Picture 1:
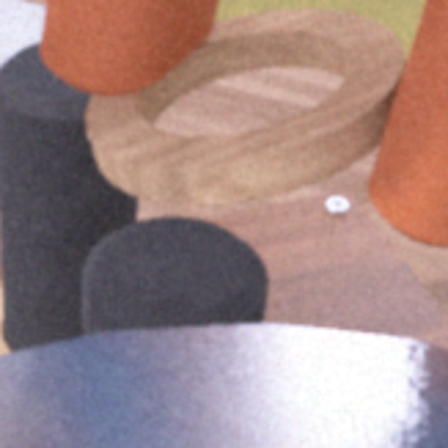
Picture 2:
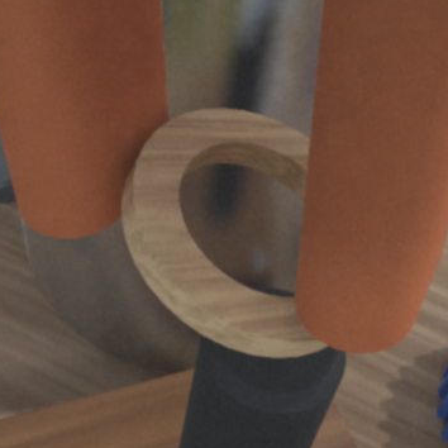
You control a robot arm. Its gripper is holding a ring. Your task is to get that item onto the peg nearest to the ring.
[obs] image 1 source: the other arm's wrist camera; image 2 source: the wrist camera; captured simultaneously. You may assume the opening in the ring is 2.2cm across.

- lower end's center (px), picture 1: [252, 117]
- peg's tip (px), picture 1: [176, 261]
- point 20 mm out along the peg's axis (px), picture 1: [184, 108]
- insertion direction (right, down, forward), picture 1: [-0.05, 0.84, 0.54]
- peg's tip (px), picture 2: [276, 339]
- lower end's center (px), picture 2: [250, 235]
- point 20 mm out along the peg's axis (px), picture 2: [305, 248]
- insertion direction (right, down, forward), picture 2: [-0.16, 0.67, 0.73]
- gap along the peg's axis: 20 mm
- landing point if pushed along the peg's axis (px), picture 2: [227, 328]
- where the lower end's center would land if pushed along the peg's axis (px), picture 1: [238, 270]
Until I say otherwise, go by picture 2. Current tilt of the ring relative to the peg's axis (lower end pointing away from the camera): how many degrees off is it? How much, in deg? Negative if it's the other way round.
+1
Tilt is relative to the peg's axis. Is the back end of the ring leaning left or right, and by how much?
Right, 17°
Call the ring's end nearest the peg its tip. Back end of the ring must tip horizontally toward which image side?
Left
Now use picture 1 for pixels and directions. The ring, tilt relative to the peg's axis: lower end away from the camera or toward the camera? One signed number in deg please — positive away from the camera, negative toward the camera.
-4
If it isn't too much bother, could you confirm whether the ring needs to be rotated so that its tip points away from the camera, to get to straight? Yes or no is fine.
Yes
